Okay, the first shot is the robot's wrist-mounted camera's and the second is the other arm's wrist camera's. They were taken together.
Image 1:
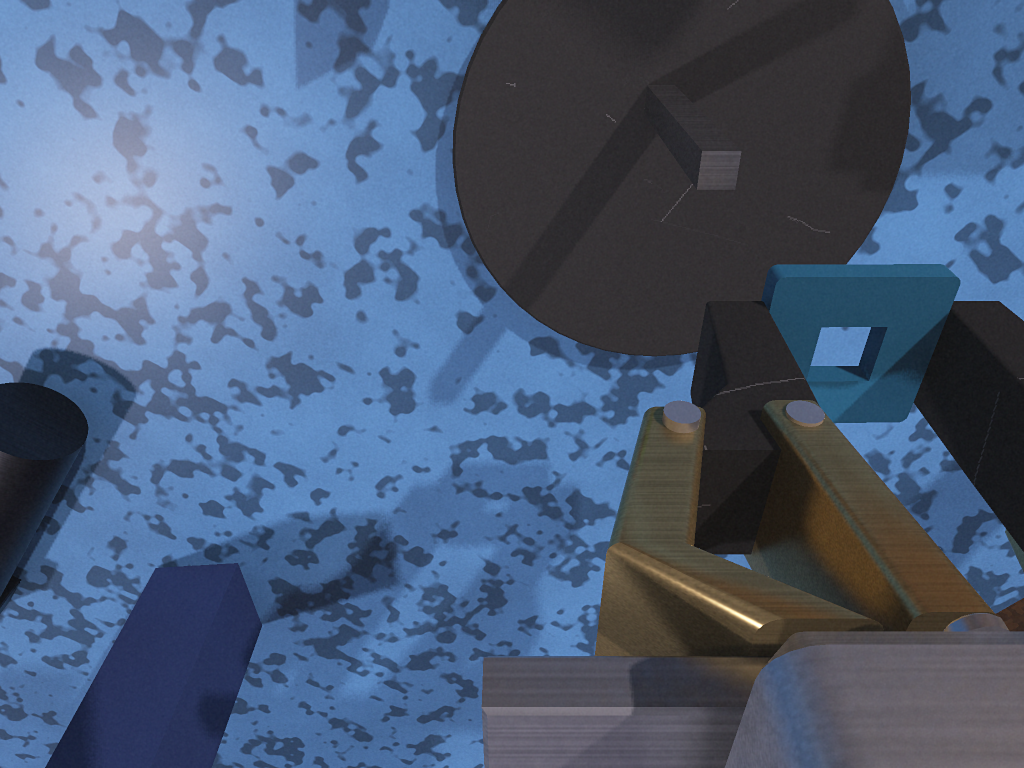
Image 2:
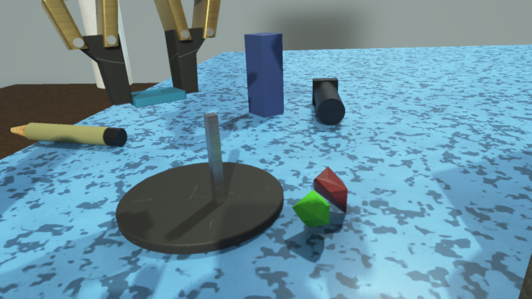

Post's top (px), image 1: [718, 170]
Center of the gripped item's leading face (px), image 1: [835, 340]
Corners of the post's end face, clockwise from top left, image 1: [702, 150], [741, 150], [735, 189], [696, 189]
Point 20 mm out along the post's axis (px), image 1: [754, 212]
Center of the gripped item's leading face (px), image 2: [155, 100]
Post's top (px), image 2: [210, 114]
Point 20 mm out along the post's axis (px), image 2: [206, 79]
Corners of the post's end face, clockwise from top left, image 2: [203, 114], [213, 112], [217, 114], [207, 116]
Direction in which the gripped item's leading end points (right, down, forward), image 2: [0.08, 0.94, 0.33]
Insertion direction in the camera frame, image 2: [0.04, 0.93, 0.37]
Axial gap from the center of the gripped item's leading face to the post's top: 6.9 mm
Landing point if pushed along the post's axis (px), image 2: [157, 111]
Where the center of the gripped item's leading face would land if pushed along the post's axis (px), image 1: [821, 321]

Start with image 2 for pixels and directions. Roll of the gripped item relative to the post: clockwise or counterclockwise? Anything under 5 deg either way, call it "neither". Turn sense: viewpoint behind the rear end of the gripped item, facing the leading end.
neither

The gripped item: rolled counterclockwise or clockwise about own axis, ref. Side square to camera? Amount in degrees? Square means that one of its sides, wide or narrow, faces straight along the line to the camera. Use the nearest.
14 deg counterclockwise

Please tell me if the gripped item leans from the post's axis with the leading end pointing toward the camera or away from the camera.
Toward

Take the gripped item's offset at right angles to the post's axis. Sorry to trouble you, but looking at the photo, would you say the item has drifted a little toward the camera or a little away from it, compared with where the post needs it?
away
